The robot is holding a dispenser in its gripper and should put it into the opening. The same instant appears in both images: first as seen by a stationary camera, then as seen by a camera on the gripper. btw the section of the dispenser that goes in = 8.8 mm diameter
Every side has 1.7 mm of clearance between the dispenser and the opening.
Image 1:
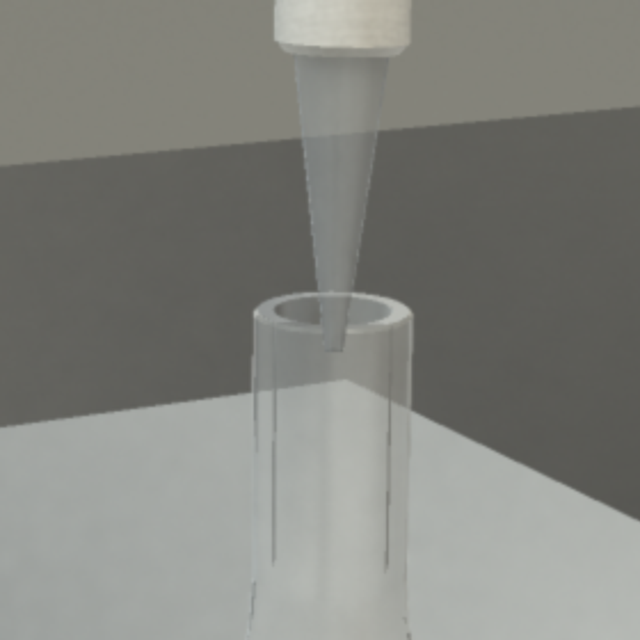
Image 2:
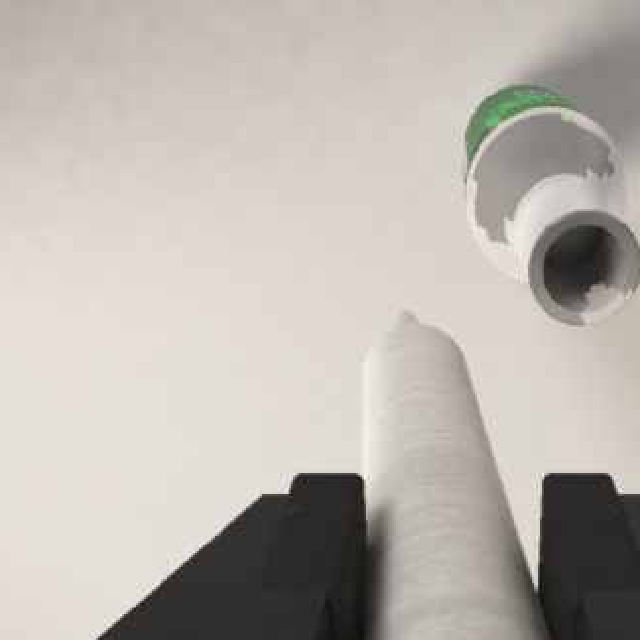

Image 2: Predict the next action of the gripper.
Tilt the dispenser's tail end 4.4° left, pivoting on its leading end. Shift the dispenser 25.7 mm right and 5.9 mm toward the top of the picture. Then slide it straight in.
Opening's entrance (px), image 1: (333,310)
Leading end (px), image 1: (333,350)
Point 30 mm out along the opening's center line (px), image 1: (337,16)
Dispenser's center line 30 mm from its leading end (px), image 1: (342,27)
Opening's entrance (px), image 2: (585,269)
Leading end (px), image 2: (406,315)
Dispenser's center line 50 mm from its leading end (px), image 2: (424,437)
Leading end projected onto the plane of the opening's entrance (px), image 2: (406,311)
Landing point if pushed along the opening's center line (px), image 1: (333,379)
